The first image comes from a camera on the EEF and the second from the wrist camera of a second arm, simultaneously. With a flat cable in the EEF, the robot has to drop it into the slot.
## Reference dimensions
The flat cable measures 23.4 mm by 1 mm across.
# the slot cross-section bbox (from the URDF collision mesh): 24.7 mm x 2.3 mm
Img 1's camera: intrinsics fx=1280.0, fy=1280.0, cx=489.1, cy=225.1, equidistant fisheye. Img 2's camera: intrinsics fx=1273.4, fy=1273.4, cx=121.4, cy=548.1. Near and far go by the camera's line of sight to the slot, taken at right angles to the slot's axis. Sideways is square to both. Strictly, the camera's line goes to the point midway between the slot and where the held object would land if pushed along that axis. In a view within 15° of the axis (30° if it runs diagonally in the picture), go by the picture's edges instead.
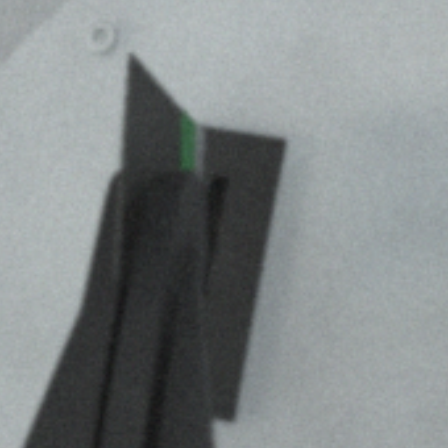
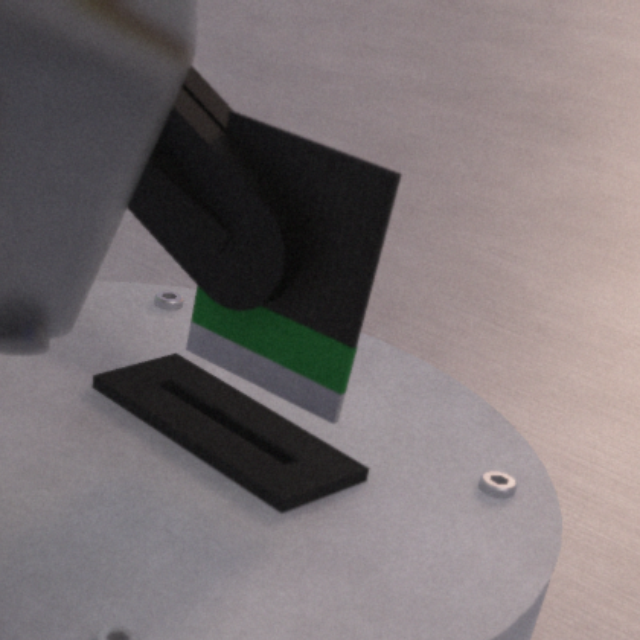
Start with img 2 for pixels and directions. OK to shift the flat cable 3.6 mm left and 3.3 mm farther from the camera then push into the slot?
Not yet. Tilt the flat cable's back end 2.6° left, pivoting on its leading end. Turn it 9.5° clockwise, as seen from its back end. Then make that move, and slide it straight in.
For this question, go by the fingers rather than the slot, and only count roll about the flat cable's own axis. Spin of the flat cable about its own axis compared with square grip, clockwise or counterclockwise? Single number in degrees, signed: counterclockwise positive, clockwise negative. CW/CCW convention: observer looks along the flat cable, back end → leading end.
0.0
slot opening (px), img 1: (202, 269)
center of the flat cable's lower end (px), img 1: (196, 223)
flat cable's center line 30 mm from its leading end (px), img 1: (124, 164)
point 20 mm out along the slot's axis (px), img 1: (162, 247)
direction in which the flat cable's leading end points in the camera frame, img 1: [0.03, 0.20, 0.98]
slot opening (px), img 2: (225, 419)
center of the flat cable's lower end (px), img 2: (259, 384)
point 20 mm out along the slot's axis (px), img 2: (246, 274)
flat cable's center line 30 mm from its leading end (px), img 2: (310, 146)
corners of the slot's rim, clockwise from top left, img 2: (158, 383), (171, 380), (297, 458), (284, 463)
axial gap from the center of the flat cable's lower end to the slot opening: 7.3 mm
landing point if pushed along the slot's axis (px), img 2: (250, 435)
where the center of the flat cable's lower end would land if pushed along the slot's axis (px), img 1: (209, 232)
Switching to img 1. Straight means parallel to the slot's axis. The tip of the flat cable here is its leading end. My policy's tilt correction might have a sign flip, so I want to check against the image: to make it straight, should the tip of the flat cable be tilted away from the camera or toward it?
The tip should be tilted away from the camera.
